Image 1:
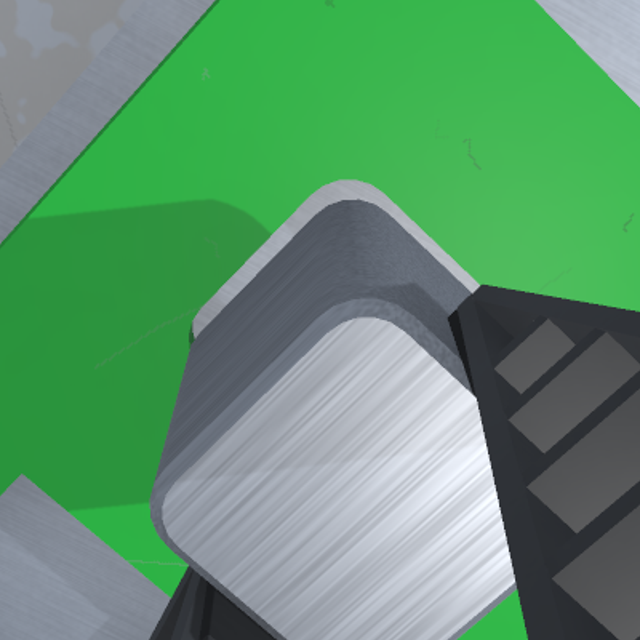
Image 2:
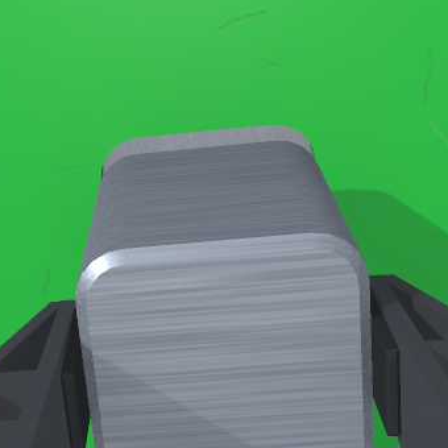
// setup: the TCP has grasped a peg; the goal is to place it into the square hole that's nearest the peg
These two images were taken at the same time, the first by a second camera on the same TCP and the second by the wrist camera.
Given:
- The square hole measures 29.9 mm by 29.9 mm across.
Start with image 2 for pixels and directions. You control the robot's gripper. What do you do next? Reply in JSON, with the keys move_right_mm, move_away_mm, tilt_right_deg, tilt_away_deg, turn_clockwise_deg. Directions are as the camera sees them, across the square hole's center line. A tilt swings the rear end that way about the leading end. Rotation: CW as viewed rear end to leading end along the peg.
{"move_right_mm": 0.1, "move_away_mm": 0.2, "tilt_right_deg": 0, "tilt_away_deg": 0, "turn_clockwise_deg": 0}
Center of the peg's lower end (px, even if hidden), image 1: (351,359)
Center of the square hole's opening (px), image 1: (348,338)
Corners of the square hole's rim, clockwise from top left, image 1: (346,157), (532,334), (349,502), (168,341)
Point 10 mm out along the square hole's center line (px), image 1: (350,367)
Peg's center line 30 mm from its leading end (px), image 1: (362,469)
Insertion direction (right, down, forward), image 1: [0.07, -0.35, 0.93]
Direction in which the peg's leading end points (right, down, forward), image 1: [0.07, -0.35, 0.93]
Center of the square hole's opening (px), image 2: (212,233)
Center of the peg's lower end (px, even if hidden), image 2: (213,249)
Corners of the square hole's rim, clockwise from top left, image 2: (96,141), (314,120), (323,321), (119,337)
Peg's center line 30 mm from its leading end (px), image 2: (223,342)
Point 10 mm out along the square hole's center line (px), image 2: (215,258)
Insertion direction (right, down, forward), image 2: [0.07, -0.35, 0.93]
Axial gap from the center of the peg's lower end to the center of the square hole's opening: 0.0071 m
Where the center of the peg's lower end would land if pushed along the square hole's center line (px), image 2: (211,232)
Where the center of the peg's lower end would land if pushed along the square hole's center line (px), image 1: (349,339)
